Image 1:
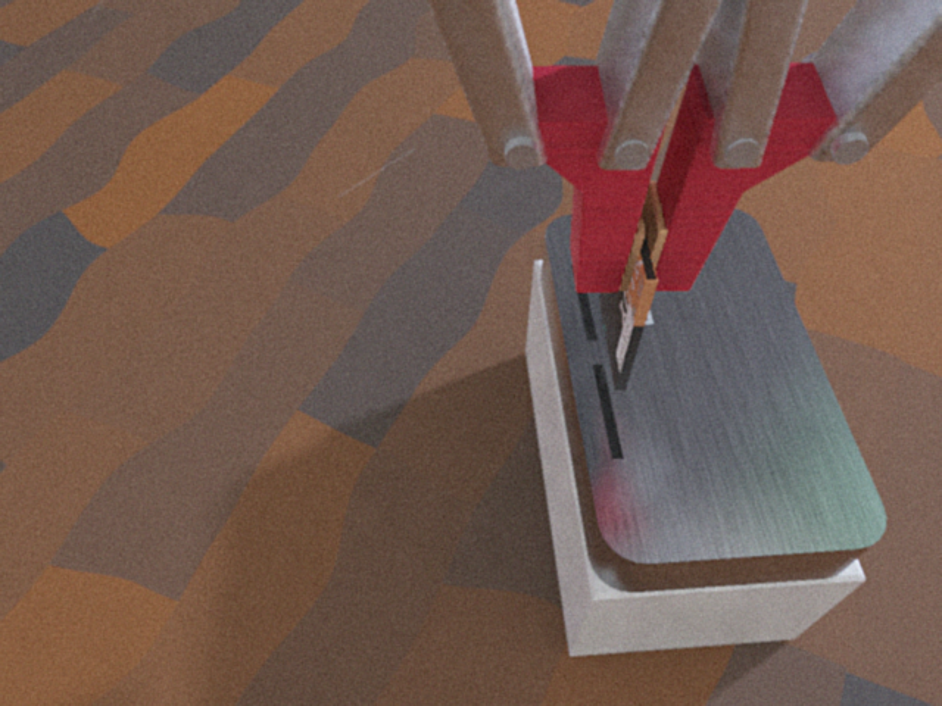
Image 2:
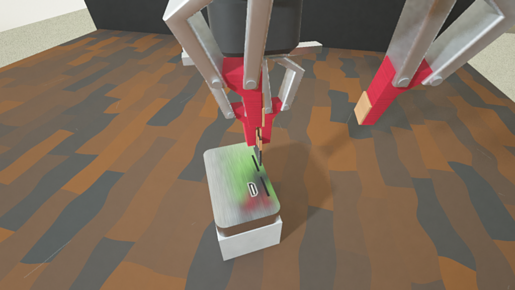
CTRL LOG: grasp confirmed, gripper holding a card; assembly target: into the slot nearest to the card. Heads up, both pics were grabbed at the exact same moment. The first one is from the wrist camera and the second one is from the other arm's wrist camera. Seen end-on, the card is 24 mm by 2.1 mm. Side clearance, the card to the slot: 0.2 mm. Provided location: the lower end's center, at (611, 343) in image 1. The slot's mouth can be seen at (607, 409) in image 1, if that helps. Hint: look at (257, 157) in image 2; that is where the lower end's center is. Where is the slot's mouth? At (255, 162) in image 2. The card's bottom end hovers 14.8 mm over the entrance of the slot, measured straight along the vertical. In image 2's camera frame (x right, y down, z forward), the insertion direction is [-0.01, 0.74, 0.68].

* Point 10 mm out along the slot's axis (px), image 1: (614, 383)
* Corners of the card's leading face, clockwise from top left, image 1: (598, 299), (608, 299), (625, 391), (614, 391)
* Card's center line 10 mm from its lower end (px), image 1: (619, 311)
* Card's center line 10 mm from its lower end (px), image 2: (257, 150)
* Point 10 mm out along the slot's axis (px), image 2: (255, 156)
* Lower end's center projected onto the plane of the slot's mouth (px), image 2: (257, 167)
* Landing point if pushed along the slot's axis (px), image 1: (601, 383)

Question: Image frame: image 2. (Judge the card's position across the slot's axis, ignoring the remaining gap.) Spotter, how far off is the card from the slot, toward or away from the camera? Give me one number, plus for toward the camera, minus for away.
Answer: +6.5 mm

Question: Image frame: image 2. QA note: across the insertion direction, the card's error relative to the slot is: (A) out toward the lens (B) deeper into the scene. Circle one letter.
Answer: A

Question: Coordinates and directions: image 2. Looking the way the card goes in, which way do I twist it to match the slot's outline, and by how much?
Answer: Counterclockwise, 2°
